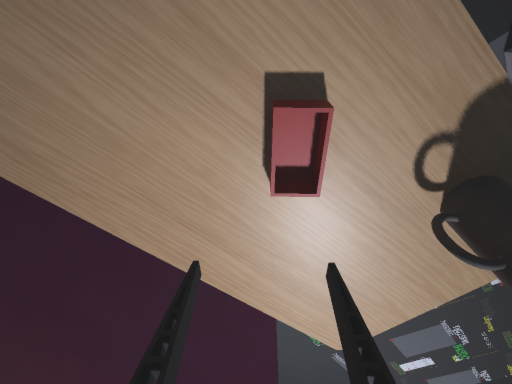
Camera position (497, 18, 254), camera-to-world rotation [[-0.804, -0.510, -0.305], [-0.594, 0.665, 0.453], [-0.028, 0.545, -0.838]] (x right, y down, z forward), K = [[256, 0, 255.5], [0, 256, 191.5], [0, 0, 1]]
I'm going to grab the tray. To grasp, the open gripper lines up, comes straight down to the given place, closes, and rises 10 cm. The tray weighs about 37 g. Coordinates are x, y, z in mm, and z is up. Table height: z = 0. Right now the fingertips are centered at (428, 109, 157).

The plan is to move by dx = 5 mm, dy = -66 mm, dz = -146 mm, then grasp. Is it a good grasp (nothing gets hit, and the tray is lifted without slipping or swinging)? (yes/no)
yes
